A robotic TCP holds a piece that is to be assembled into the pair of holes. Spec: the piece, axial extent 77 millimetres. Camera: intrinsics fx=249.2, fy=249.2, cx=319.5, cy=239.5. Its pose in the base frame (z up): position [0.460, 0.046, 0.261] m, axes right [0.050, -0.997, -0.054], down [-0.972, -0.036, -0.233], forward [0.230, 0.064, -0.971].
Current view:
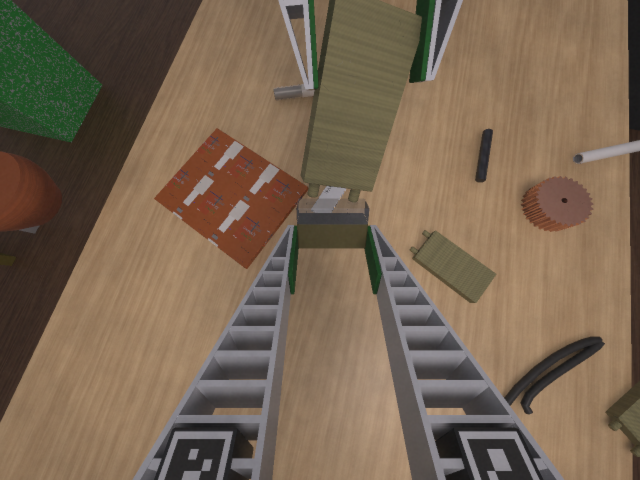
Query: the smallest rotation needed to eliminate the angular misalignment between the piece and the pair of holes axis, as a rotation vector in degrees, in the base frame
[-8, -1, 8]
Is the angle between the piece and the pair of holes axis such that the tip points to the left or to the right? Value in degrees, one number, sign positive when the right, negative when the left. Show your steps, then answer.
Tip at [332, 198]
50 mm back along its center line: [358, 89]
If it were straight, that would be at [335, 86]
The difference has a component of 23.3 px to the right
At about 2.35 px/mm, that's 23.3 / 2.35 = 9.9 mm
Its back end leans asin(9.9 / 50) = 11° that way, so its tip points to the left
Answer: -11
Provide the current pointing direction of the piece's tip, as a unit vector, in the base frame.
[-0.74, 0.20, -0.64]
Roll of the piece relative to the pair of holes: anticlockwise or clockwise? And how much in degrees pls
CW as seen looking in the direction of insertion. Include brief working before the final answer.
Across its tip, its midline runs from [307, 195] to [356, 201]
Matched to the pair of holes, that would run from [307, 193] to [358, 203]
So it's rolled about 13° anticlockwise
Answer: anticlockwise, 13 deg
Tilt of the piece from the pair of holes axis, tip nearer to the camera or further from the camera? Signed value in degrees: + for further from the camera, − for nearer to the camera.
-1
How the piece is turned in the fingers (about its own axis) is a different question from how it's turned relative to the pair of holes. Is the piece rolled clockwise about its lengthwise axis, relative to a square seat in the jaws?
no
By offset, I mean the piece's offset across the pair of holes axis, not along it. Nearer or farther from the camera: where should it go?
farther
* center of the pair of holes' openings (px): [332, 203]
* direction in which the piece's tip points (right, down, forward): [-0.20, 0.86, 0.47]
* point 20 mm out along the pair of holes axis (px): [333, 165]
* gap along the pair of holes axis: 3.5 mm
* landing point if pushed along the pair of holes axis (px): [332, 205]
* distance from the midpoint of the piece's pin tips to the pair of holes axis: 2.6 mm
